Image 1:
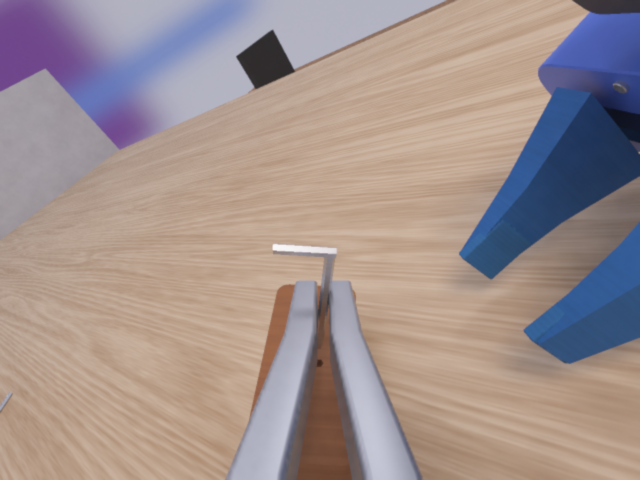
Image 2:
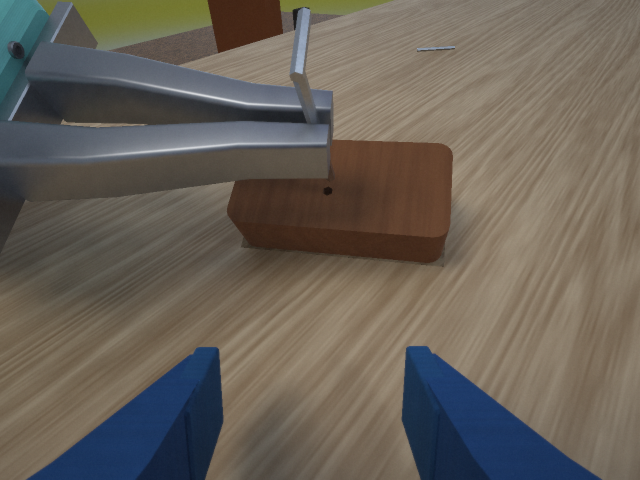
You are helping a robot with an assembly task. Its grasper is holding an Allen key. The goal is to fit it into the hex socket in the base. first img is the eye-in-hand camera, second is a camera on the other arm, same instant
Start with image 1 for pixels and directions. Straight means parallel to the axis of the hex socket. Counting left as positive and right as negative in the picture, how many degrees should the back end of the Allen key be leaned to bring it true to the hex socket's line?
5°

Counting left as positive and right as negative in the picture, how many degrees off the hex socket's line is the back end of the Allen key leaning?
-5°

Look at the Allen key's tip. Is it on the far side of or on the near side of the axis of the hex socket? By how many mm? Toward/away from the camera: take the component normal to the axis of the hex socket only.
far side, 2.3 mm

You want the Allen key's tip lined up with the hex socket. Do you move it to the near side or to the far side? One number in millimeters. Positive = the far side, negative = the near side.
-2.3

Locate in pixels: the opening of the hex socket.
(318, 363)

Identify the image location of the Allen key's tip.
(318, 345)

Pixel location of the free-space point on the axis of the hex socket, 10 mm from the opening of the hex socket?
(318, 349)

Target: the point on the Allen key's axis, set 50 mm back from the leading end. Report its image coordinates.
(329, 256)

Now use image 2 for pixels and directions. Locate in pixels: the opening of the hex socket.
(327, 191)

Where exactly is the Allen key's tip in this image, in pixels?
(330, 177)

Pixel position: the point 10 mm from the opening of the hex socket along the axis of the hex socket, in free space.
(323, 176)

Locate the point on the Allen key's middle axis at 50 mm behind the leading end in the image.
(299, 77)

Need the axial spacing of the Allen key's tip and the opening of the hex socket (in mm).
9.0 mm

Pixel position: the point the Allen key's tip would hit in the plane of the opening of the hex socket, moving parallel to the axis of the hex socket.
(333, 191)

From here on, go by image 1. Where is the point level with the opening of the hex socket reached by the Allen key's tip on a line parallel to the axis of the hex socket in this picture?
(318, 358)

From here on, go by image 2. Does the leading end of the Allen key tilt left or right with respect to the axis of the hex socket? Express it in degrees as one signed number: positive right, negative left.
2

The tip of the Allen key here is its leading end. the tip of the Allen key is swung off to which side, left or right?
right

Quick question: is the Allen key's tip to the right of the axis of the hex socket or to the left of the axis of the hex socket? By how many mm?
right, 2.2 mm
